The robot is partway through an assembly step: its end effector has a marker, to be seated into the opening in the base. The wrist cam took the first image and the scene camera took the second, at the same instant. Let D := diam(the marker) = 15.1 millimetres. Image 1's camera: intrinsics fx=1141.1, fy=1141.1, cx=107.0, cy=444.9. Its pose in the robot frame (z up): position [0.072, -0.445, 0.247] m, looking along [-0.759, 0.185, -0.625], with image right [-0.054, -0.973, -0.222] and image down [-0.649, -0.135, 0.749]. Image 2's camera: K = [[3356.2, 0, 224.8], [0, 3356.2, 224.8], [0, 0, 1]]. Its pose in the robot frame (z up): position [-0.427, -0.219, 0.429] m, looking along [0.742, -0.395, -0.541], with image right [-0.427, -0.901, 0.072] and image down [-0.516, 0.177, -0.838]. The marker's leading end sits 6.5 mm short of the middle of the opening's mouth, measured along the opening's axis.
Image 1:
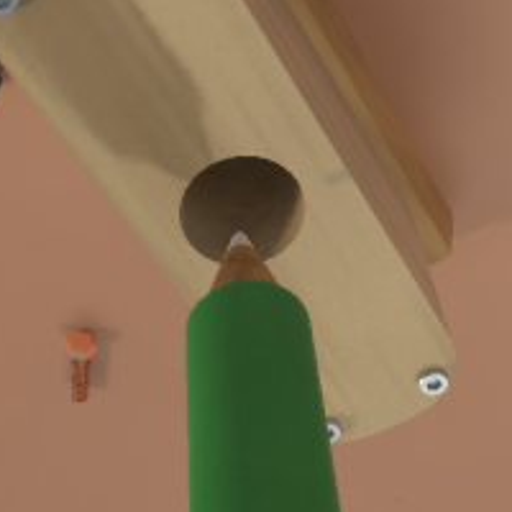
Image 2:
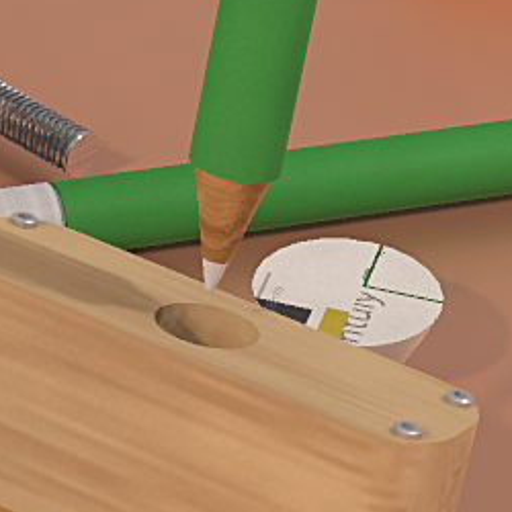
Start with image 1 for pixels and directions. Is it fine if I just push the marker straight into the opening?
Yes. It's lined up and straight, so push it straight in.
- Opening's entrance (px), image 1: (242, 212)
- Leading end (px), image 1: (239, 236)
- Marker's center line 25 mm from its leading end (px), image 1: (249, 348)
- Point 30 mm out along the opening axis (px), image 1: (255, 343)
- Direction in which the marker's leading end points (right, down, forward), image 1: [0.04, -0.67, 0.74]
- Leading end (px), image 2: (209, 288)
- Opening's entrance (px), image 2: (206, 325)
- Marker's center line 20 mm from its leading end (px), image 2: (232, 175)
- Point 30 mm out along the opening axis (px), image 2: (242, 155)
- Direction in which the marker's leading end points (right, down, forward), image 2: [-0.19, 0.92, 0.35]
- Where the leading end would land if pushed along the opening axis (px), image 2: (202, 325)
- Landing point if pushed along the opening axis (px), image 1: (236, 211)
